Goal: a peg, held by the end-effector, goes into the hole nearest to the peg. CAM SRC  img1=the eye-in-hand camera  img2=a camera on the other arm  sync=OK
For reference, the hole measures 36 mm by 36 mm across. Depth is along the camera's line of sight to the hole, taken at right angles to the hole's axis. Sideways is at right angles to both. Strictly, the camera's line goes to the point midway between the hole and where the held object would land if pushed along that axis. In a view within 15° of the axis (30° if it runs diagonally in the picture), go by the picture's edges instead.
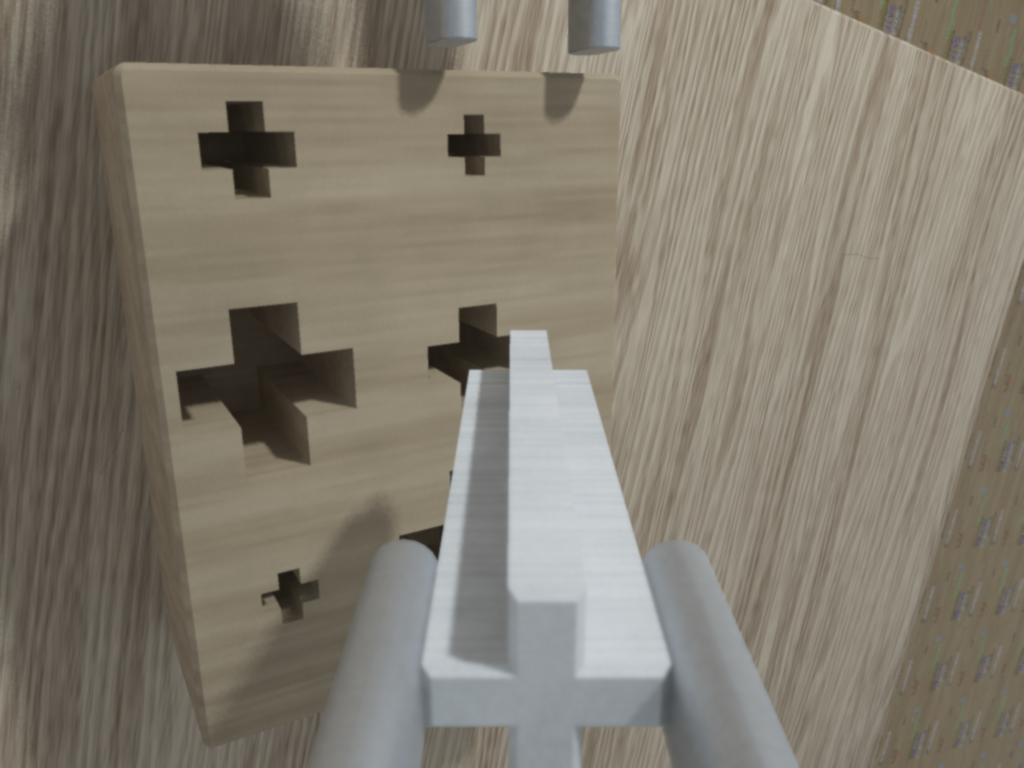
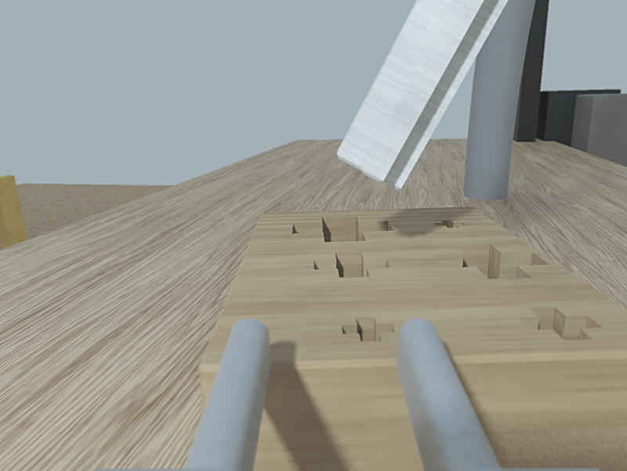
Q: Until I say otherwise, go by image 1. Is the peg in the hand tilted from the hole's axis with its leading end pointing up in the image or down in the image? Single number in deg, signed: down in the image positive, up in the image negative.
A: -15

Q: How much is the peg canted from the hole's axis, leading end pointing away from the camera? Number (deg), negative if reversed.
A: +25

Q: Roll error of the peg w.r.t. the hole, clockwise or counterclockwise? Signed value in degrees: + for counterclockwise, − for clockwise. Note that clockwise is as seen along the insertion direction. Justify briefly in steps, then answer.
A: Across its leading end, its midline runs from (474, 385) to (581, 385)
Matched to the hole, that would run from (474, 385) to (581, 385)
So it's rolled about 0°
Answer: 0

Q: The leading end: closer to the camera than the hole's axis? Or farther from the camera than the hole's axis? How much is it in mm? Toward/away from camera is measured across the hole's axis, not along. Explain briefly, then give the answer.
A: Image 1: leading end at (527, 385), hole at (478, 359)
Image 2: leading end at (367, 173), hole at (351, 263)
Let g be the gap along the axis, d the offset away from image 1's camera, and s the offset downward in image 1
s ≈ 0.2 mm
In image 1 it looks 15.4 mm out along the axis: 0.51 g + 0.86 d = 15.4
In image 2 it looks 40.8 mm out along the axis: 0.94 g + 0.15 d + 0.3 s = 40.8
Solving: g = 44.7 mm, d = -8.6 mm
Answer: closer, 8.6 mm
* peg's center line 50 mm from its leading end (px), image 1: (531, 454)
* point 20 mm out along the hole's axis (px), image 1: (508, 374)
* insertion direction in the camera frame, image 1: [-0.48, -0.25, 0.84]
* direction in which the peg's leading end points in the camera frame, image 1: [0.00, -0.30, 0.95]
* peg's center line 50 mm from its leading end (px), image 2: (423, 69)
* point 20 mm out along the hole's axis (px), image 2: (350, 223)
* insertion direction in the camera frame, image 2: [0.02, 0.96, 0.27]
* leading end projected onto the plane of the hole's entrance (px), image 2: (366, 266)
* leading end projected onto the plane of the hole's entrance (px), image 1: (458, 350)

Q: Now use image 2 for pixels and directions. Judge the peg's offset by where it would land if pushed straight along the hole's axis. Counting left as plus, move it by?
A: 7.6 mm

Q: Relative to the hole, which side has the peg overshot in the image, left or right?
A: Right

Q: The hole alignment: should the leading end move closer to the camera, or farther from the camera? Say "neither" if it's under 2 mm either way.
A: farther

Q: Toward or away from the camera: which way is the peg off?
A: Toward the camera
